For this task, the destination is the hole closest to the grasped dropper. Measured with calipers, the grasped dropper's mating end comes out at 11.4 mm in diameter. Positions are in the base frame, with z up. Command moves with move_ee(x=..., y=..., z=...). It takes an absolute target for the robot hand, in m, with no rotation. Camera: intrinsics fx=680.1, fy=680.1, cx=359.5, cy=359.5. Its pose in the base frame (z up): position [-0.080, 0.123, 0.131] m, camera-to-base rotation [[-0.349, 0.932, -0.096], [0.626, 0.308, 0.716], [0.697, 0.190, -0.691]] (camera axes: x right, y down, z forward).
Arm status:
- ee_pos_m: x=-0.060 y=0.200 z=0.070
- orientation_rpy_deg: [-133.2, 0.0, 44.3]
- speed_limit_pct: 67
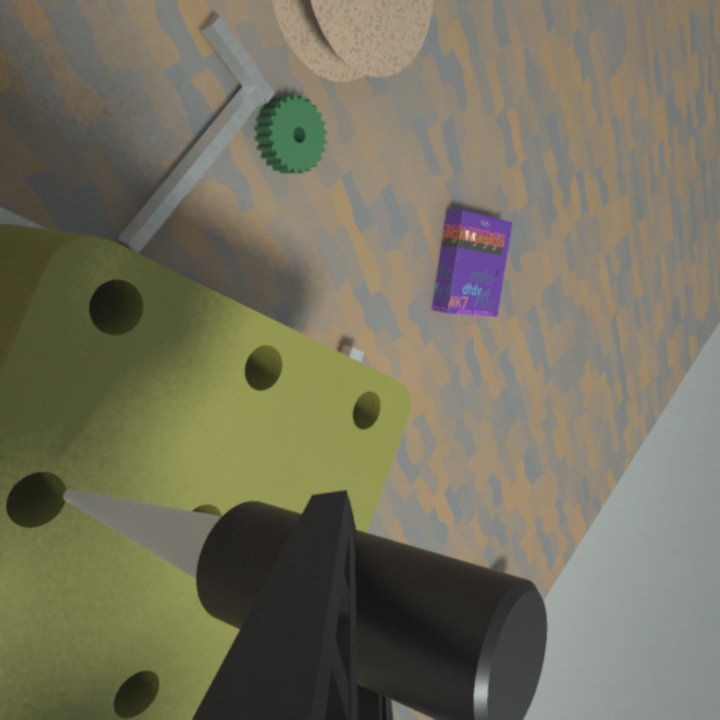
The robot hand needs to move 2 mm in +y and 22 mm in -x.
move_ee(x=-0.082, y=0.202, z=0.070)
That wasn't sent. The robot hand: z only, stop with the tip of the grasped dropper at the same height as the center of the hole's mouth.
move_ee(x=-0.060, y=0.200, z=0.059)
